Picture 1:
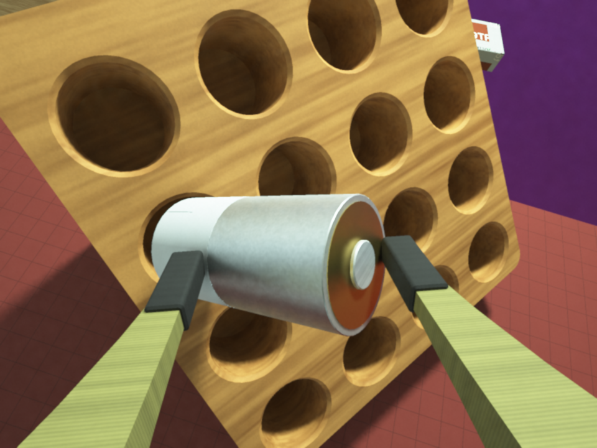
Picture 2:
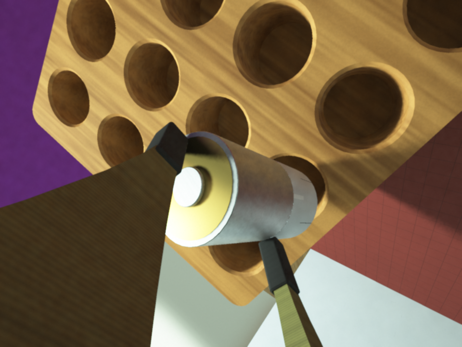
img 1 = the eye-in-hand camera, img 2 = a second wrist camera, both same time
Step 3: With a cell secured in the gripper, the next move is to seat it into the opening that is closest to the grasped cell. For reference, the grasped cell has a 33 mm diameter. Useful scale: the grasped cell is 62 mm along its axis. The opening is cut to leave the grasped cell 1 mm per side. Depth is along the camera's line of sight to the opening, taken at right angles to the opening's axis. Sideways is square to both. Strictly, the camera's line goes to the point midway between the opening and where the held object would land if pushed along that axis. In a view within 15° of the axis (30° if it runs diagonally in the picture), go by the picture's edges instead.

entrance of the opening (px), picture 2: [289, 189]
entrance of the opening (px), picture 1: [194, 243]
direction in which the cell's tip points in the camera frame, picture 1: [-0.81, -0.03, 0.59]
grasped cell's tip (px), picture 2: [282, 202]
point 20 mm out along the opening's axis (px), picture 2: [281, 204]
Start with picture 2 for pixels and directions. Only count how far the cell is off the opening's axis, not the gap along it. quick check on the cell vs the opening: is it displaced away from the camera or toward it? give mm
away from the camera, 2.1 mm
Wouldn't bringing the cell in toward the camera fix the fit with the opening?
Yes
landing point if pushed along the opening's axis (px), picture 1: [190, 239]
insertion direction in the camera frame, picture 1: [-0.45, -0.14, 0.88]
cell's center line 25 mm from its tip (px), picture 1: [249, 252]
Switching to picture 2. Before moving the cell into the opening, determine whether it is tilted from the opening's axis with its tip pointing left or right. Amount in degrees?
24 degrees right
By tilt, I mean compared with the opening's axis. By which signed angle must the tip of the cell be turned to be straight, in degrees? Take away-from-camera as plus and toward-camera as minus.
-15°
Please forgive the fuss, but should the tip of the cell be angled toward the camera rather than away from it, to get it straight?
Yes
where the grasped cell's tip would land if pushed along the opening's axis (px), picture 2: [287, 193]
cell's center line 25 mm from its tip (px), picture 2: [255, 197]
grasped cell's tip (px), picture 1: [196, 246]
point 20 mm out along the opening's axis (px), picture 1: [204, 255]
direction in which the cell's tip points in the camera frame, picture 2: [0.59, 0.16, 0.79]
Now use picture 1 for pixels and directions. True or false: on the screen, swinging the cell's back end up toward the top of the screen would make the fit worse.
True
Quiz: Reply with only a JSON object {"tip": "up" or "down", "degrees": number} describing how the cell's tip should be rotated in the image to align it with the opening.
{"tip": "up", "degrees": 4}
